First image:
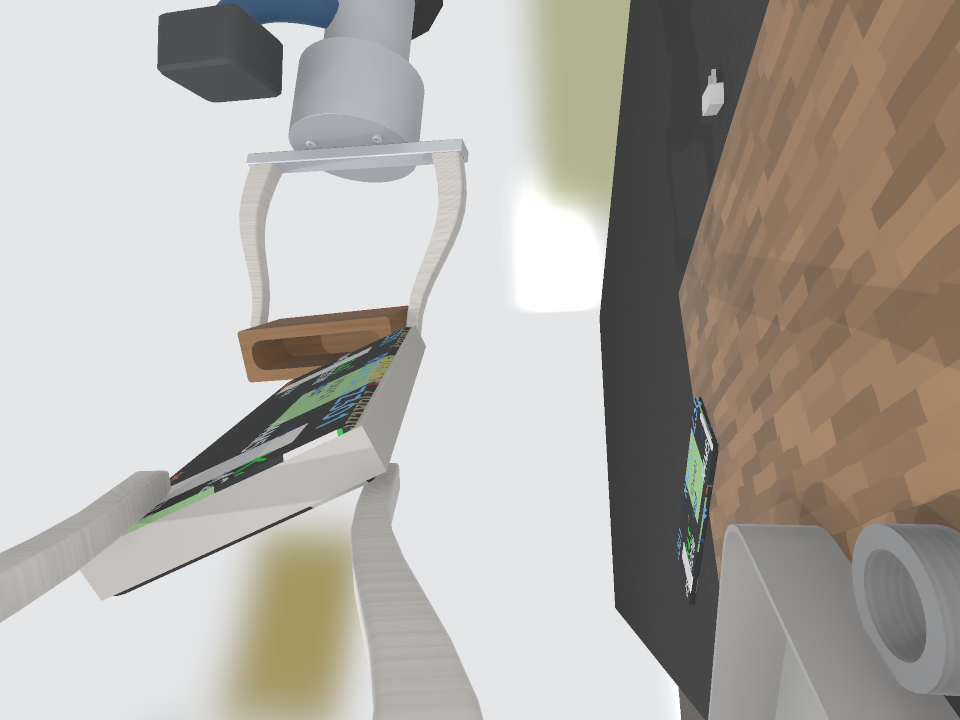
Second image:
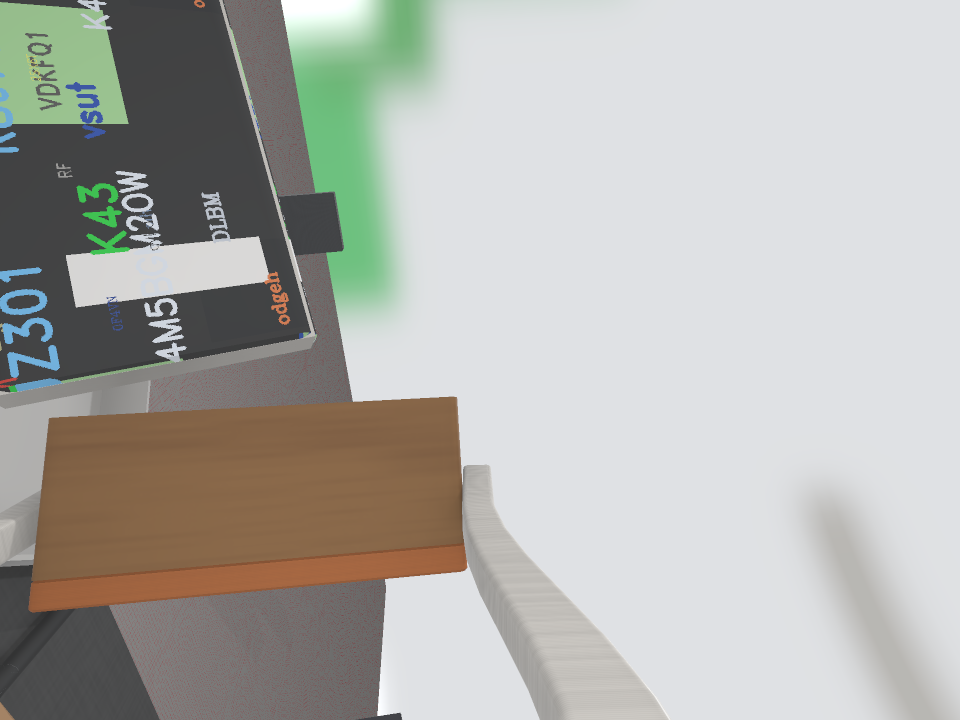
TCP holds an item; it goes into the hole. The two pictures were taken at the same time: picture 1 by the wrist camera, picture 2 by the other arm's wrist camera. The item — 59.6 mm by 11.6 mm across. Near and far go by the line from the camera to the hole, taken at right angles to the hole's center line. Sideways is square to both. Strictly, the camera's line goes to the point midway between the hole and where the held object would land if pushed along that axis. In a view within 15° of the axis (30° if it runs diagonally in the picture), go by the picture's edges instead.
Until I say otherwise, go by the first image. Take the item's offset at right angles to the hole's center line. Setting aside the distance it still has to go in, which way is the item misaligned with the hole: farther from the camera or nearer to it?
Nearer
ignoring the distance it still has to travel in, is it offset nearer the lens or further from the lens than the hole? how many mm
nearer the lens, 18.8 mm
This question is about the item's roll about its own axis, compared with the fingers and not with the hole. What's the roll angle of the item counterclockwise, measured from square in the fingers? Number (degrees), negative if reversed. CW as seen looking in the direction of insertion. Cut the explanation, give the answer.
24
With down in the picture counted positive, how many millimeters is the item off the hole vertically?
13.2 mm
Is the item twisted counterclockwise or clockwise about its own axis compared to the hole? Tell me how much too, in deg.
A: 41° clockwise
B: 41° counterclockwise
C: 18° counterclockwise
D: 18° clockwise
C
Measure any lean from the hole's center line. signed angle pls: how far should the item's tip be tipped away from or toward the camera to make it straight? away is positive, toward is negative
-14°
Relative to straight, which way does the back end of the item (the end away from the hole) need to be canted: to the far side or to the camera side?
Far side
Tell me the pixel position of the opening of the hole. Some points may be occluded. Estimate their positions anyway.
(315, 350)
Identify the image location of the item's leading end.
(353, 367)
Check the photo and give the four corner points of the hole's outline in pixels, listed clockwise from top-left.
(249, 341), (379, 329), (384, 360), (256, 371)
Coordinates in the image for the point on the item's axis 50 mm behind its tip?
(322, 403)
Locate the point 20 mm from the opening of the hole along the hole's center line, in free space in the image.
(289, 362)
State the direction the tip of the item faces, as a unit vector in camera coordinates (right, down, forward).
[-0.04, -0.20, 0.98]
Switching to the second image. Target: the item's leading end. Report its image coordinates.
(176, 368)
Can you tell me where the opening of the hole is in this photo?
(277, 413)
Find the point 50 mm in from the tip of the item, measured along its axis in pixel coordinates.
(129, 162)
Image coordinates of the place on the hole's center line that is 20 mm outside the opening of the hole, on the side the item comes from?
(278, 319)
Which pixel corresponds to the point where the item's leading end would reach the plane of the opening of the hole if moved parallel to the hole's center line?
(173, 423)
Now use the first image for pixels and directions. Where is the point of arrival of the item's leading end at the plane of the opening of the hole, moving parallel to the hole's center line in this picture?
(365, 359)
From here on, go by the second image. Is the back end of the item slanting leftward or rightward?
It slants leftward.
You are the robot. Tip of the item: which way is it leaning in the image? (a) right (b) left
a
